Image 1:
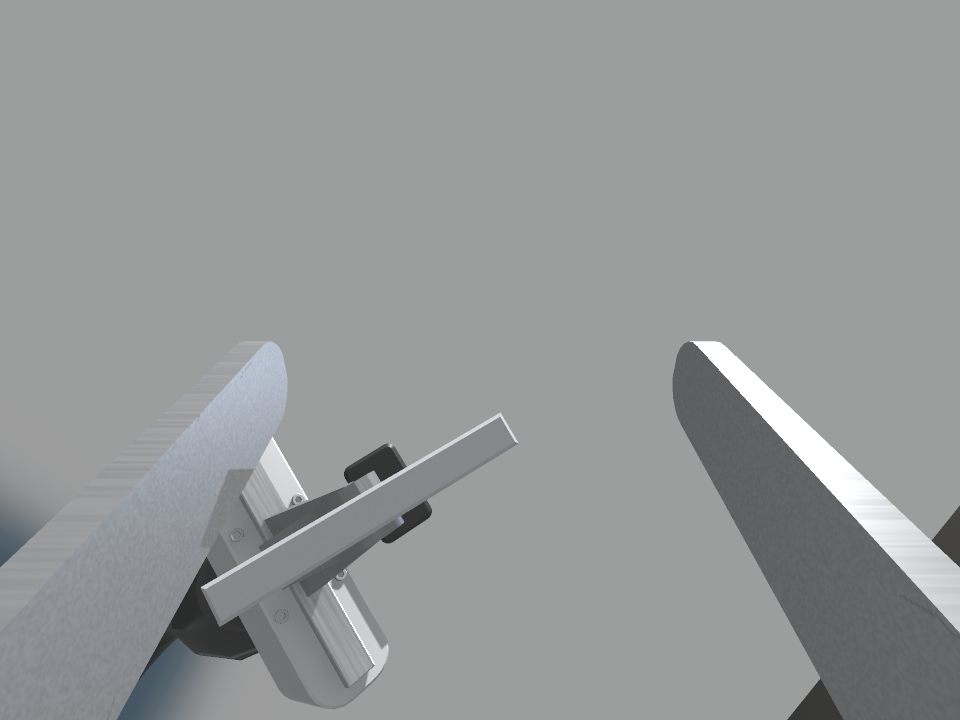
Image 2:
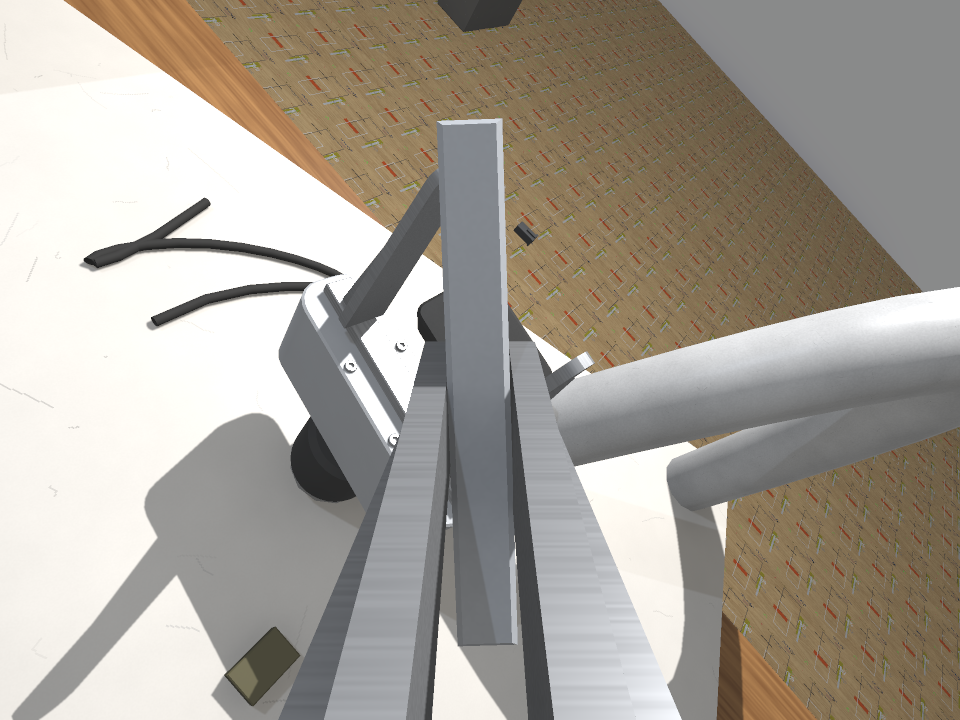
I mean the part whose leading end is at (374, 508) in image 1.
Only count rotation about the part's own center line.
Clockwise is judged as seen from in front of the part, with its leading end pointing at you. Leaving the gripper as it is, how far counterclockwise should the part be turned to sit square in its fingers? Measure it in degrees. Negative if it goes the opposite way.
+2.0
